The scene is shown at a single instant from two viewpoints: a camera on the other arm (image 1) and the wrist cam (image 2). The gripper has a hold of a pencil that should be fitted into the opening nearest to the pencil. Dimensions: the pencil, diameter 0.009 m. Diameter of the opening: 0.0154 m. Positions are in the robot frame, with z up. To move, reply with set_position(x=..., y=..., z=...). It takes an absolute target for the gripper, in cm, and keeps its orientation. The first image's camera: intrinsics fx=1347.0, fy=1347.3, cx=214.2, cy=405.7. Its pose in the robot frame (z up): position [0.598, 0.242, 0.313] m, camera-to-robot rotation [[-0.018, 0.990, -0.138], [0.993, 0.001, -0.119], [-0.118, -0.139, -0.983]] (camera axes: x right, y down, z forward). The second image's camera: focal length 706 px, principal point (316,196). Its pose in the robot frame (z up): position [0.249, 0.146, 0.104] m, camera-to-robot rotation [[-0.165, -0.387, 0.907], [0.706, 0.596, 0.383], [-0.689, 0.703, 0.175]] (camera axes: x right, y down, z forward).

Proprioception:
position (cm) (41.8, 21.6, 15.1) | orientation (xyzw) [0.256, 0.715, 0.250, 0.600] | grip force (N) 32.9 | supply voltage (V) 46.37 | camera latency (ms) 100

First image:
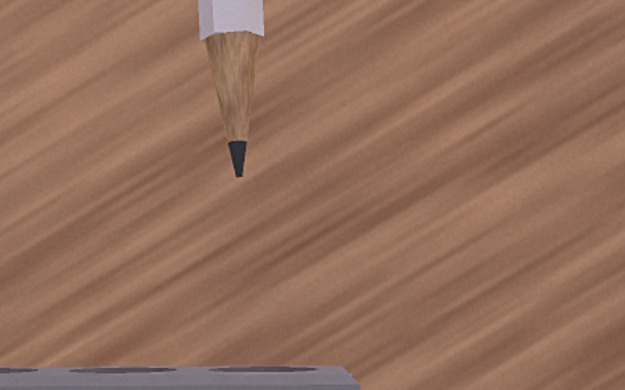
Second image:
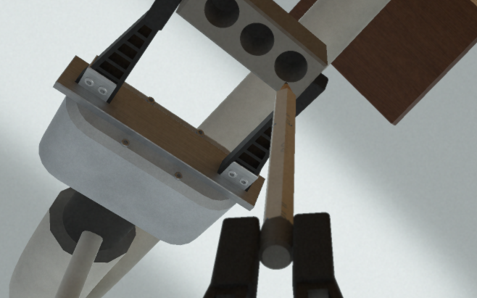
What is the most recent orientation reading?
[0.256, 0.715, 0.250, 0.600]
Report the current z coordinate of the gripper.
15.1
